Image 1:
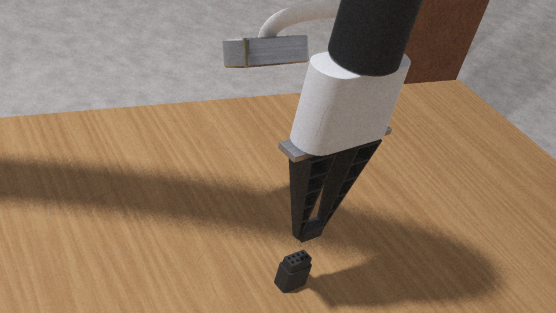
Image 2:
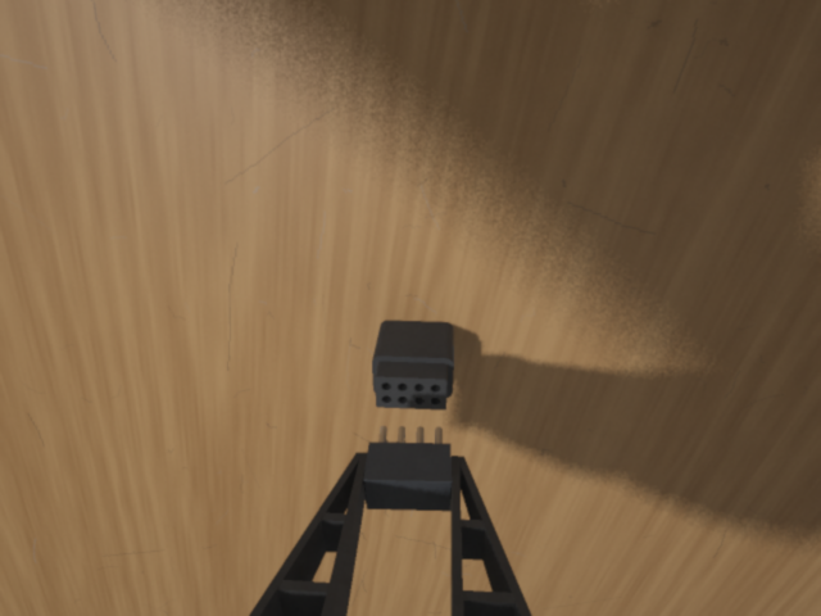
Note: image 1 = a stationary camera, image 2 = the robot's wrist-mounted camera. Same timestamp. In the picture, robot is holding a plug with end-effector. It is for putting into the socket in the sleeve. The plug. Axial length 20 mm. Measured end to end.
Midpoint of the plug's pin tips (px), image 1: (304, 241)
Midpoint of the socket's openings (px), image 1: (298, 257)
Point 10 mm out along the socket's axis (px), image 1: (300, 248)
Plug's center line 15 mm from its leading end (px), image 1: (309, 228)
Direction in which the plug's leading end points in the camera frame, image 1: [-0.27, 0.77, 0.58]
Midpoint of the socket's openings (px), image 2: (410, 394)
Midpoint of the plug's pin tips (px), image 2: (411, 435)
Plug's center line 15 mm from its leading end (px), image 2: (408, 479)
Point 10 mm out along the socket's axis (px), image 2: (408, 416)
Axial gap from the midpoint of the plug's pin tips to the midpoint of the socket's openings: 18 mm
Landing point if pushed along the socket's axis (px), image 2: (415, 394)
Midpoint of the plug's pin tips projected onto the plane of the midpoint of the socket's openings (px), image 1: (299, 256)
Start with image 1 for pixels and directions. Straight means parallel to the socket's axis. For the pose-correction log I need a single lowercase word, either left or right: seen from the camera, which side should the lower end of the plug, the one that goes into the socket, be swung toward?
right
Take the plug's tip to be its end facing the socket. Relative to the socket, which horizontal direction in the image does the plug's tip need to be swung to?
Right
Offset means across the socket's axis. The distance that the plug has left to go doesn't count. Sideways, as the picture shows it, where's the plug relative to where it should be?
Too far right
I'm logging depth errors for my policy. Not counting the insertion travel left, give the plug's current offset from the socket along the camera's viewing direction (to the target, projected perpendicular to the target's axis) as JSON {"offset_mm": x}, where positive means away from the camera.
{"offset_mm": 1}
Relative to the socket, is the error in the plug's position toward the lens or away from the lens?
Away from the lens
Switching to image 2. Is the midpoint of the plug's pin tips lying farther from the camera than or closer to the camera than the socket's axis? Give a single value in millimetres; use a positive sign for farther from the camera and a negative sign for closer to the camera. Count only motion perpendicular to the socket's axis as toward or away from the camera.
0
